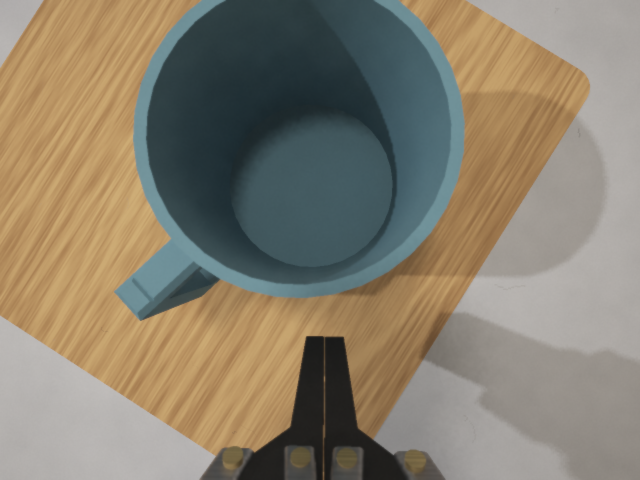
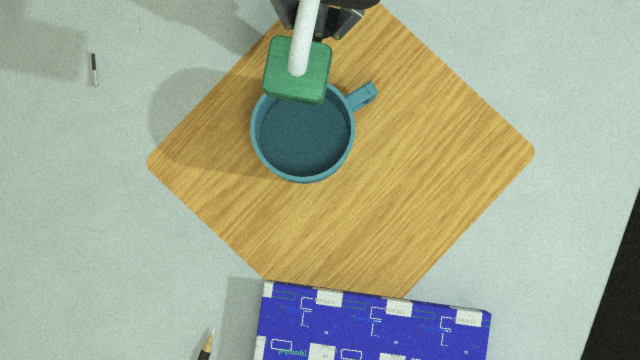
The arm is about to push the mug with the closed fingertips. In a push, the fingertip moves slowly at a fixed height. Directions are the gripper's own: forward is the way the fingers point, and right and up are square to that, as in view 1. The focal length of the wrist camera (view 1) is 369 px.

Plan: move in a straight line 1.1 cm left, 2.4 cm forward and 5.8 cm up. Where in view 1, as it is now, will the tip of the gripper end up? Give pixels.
[294, 187]

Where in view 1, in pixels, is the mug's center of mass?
[296, 181]

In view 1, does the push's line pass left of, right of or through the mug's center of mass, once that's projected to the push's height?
Through it

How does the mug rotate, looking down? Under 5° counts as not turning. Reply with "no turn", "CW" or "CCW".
no turn

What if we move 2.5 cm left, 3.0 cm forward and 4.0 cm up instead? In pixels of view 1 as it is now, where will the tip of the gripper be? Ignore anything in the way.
[261, 228]

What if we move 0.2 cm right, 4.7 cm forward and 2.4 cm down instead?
[328, 338]

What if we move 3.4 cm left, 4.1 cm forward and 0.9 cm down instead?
[252, 319]

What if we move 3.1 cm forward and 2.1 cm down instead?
[324, 355]
